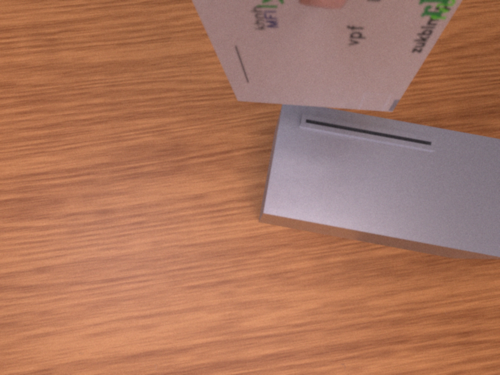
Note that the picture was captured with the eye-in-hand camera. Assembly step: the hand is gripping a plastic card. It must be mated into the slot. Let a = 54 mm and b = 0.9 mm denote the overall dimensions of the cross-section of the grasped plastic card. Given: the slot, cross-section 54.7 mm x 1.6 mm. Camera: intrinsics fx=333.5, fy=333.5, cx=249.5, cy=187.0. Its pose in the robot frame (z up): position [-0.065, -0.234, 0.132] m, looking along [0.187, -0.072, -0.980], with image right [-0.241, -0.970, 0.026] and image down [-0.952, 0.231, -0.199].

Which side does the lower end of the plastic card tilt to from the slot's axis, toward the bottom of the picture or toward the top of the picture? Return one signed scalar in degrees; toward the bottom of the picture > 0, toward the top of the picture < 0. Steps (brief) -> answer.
Lower end at (311, 105)
30 mm back along its center line: (313, 58)
If it were straight, that would be at (335, 55)
The difference has a component of 1.6 px toward the bottom of the picture
At about 3.38 px/mm, that's 1.6 / 3.38 = 0.5 mm
Its top leans asin(0.5 / 30) = 1° that way, so its lower end points toward the top of the picture
Final answer: -1

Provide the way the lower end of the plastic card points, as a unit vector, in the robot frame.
[-0.03, -0.19, -0.98]

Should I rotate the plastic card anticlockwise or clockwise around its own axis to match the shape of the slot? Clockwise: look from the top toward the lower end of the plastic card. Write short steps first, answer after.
Across its lower end, its midline runs from (241, 100) to (387, 110)
Matched to the slot, that would run from (242, 98) to (387, 112)
So it's rolled about 2° anticlockwise
Final answer: Clockwise

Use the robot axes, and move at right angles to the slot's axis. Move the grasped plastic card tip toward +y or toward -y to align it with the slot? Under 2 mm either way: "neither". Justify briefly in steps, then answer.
Move to the right ≈ 29.7 mm, along [-0.24, -0.97, 0.00]
Move toward the bottom of the picture ≈ 0.2 mm, along [-0.97, 0.24, 0.00]
y: 29.7 × -0.97 + 0.2 × 0.24 = -28.8 mm
Final answer: -y

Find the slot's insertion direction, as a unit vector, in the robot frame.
[0.00, 0.00, -1.00]

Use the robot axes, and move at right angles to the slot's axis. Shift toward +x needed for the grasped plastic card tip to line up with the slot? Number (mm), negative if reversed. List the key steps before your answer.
Move to the right ≈ 29.7 mm, along [-0.24, -0.97, 0.00]
Move toward the bottom of the picture ≈ 0.2 mm, along [-0.97, 0.24, 0.00]
x: 29.7 × -0.24 + 0.2 × -0.97 = -7.3 mm
Final answer: -7.3

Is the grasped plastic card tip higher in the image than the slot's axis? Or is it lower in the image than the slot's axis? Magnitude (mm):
0.2 mm higher

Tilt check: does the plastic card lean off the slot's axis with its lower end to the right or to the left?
Right

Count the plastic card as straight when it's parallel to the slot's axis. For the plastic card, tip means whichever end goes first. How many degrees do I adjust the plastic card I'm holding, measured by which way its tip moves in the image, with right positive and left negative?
-11°

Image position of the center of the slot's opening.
(368, 132)

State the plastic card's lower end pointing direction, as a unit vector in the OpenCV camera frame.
[0.16, 0.18, 0.97]

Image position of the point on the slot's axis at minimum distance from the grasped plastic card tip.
(394, 106)

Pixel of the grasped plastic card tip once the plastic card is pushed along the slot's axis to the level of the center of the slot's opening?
(299, 131)
